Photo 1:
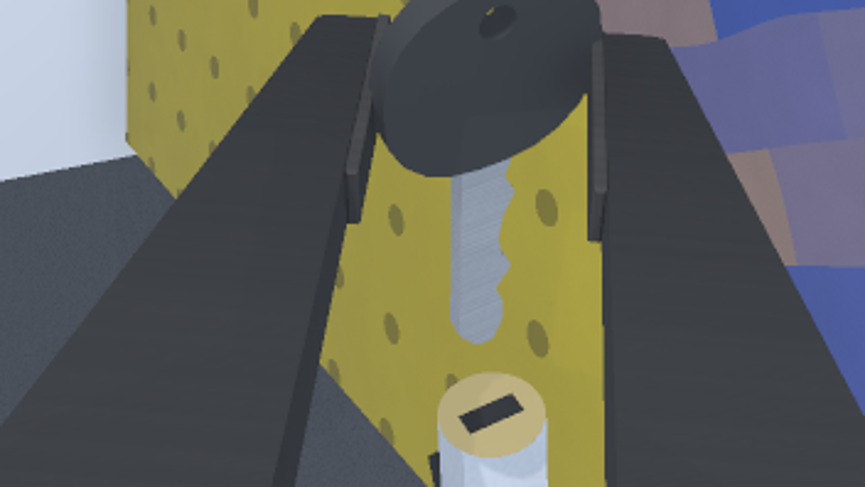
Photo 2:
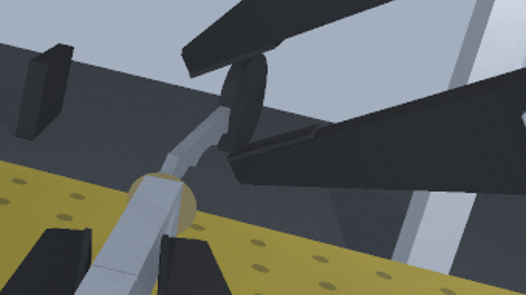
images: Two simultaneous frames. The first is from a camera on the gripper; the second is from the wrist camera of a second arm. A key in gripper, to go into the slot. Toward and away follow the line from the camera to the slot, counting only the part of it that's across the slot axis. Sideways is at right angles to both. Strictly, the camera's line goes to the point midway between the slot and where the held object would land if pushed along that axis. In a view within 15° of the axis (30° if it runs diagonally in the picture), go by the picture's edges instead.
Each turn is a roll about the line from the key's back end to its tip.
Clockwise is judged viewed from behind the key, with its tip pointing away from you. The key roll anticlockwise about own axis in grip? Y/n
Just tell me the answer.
yes
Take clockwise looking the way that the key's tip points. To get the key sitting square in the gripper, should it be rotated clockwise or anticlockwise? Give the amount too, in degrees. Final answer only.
31° clockwise
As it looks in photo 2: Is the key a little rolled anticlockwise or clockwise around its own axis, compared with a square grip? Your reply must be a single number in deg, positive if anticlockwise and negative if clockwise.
-31
